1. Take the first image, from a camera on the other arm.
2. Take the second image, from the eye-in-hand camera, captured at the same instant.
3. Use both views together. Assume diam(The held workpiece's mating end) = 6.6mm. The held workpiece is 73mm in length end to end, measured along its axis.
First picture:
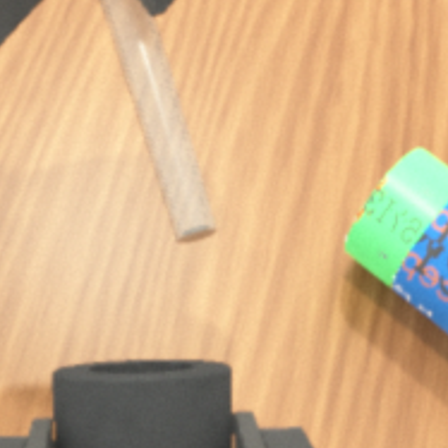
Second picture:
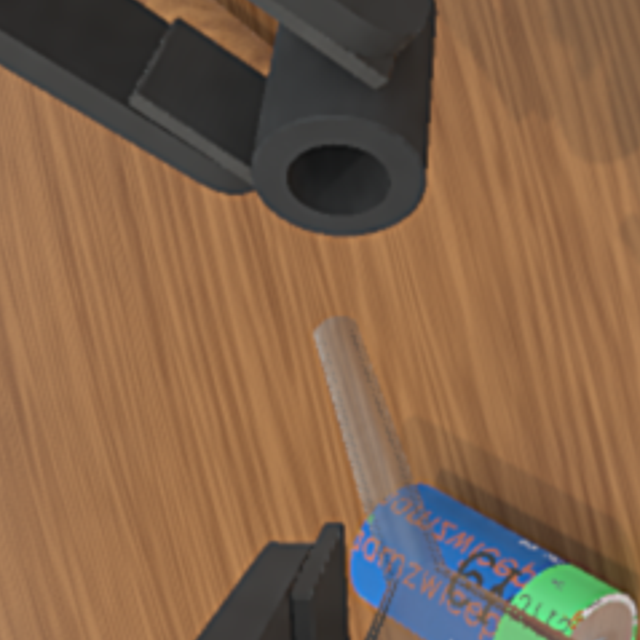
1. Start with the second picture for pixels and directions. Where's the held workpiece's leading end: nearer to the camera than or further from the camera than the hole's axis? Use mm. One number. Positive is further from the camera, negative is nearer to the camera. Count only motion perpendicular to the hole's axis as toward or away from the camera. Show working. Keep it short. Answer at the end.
The second picture: tip at (335, 330), hole at (338, 181)
The first picture: tip at (196, 236), hole at (141, 367)
Let g be the gap along the axis, d the offset away from the second picture's camera, and s the offset to the right in the second picture
s ≈ 1.7 mm
In the second picture it looks 17.9 mm out along the axis: 0.73 g + 0.68 d - 0.01 s = 17.9
In the first picture it looks 16.1 mm out along the axis: 0.99 g + 0.05 d + 0.09 s = 16.1
Solving: g = 15.6 mm, d = 9.6 mm
Answer: 9.6
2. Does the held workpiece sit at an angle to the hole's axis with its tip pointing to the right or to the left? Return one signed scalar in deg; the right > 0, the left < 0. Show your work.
Tip at (335, 330)
30 mm back along its center line: (403, 536)
If it were straight, that would be at (316, 554)
The difference has a component of 84.9 px to the right
At about 9.27 px/mm, that's 84.9 / 9.27 = 9.2 mm
Its rear end leans asin(9.2 / 30) = 18° that way, so its tip points to the left
Answer: -18
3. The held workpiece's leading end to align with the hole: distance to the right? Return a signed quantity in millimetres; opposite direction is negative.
-1.7
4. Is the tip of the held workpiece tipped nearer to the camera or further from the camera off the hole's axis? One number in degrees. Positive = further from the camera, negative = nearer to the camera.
6
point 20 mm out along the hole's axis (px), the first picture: (136, 200)
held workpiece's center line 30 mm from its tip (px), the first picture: (132, 23)
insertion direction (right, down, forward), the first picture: [0.03, 1.00, 0.08]
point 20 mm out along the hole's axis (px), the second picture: (323, 310)
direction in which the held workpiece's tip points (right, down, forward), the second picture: [-0.32, -0.79, 0.53]
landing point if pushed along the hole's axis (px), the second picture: (345, 233)
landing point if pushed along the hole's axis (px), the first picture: (200, 360)
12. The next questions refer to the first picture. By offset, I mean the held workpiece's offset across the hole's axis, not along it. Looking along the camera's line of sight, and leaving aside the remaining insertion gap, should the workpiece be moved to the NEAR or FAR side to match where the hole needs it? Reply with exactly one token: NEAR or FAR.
NEAR
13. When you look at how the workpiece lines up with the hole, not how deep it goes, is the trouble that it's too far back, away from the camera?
Yes
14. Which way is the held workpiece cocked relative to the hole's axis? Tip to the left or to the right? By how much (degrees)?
right, 14 deg
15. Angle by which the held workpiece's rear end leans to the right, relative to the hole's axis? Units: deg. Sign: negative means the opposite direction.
-14
